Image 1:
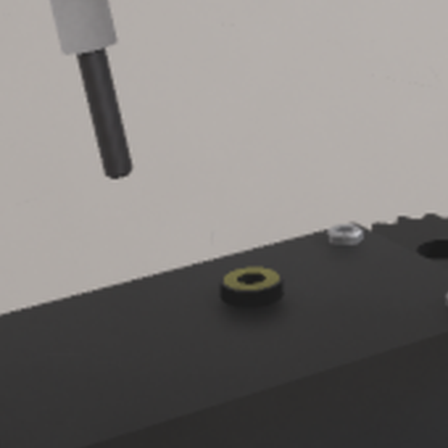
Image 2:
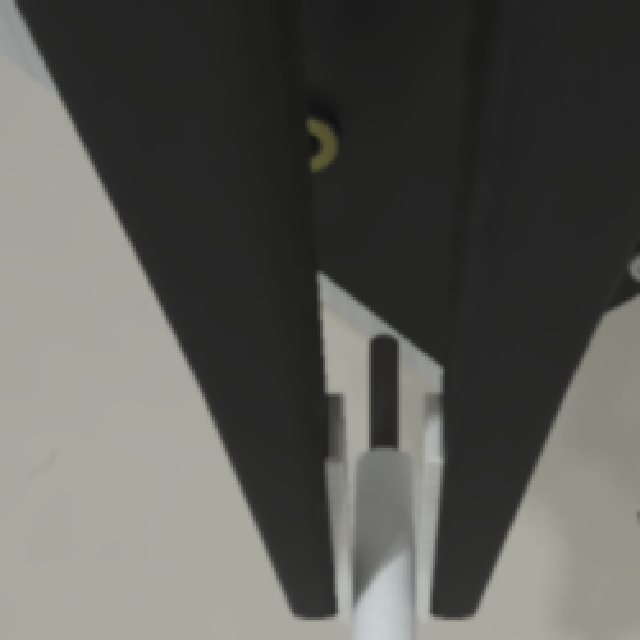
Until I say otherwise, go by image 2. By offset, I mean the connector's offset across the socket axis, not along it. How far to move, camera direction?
15.1 mm toward the camera.

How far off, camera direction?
15.1 mm too far from the camera.

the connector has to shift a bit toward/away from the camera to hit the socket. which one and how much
toward, 15.1 mm

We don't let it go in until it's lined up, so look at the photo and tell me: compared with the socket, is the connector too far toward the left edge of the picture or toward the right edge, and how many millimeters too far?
Toward the right edge, 9.9 mm

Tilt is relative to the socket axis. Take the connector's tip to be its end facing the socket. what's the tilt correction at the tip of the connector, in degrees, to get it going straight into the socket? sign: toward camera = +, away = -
-9°

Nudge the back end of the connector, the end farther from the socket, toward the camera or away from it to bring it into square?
Toward the camera
